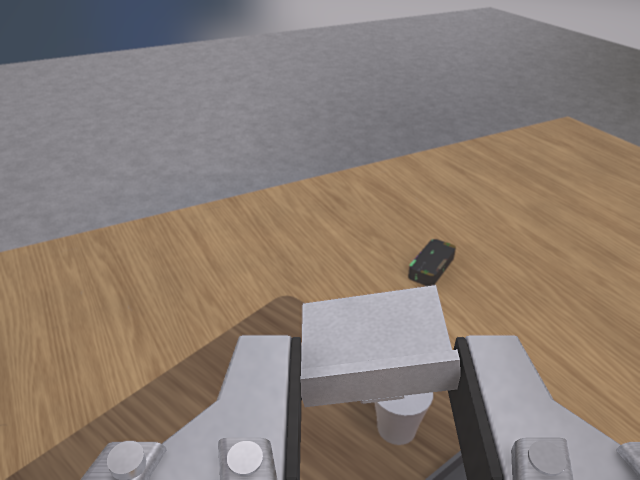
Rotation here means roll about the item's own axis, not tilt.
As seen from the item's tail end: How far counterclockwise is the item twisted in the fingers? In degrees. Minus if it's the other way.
+11

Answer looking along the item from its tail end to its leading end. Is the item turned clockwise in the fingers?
No
